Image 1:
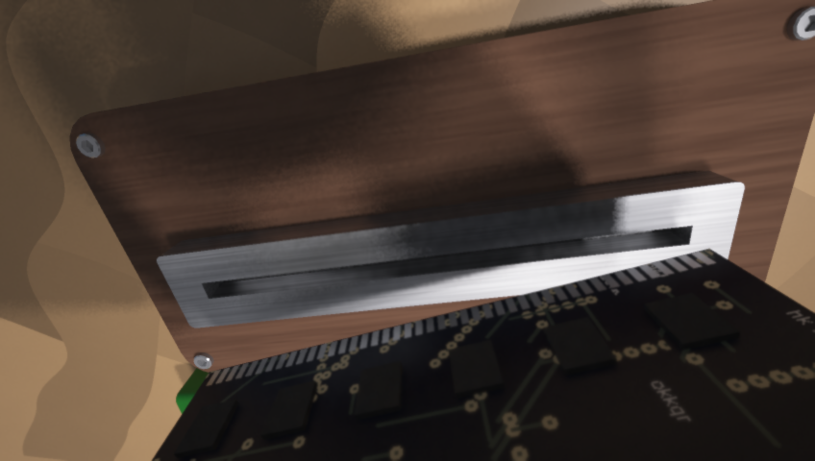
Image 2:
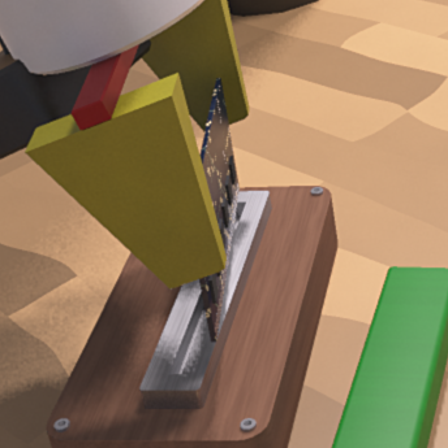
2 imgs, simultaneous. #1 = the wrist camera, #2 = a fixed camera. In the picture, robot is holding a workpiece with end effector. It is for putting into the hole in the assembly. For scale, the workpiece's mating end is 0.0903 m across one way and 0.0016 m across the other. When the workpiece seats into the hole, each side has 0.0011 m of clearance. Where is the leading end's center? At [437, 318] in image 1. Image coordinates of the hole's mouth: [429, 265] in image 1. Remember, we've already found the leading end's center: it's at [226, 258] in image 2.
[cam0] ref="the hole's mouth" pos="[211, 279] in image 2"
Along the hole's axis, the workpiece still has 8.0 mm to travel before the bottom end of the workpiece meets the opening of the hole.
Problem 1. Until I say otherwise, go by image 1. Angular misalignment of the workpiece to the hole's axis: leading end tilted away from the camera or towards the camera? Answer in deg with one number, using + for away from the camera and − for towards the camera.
0
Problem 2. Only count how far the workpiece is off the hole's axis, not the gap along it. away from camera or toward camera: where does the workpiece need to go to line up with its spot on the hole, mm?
toward camera, 6.3 mm
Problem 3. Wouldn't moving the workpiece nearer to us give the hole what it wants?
Yes
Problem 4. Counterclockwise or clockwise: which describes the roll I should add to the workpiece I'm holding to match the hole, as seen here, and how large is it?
Clockwise, 8°.
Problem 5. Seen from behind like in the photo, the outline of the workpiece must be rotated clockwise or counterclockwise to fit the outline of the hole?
clockwise
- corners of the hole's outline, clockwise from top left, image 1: [202, 283], [692, 225], [688, 244], [209, 298]
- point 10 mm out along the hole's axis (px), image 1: [430, 296]
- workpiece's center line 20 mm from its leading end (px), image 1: [447, 419]
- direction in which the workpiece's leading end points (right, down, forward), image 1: [0.01, -0.42, 0.91]
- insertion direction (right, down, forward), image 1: [0.05, -0.42, 0.90]
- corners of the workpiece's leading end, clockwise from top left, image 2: [234, 192], [239, 191], [217, 337], [211, 338]
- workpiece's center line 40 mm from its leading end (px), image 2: [206, 147]
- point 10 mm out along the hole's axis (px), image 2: [206, 254]
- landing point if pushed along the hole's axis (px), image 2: [230, 278]
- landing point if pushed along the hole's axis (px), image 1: [436, 292]
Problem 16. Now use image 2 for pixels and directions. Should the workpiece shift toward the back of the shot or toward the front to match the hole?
Toward the back
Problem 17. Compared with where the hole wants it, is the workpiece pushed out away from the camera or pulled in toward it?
Pulled in
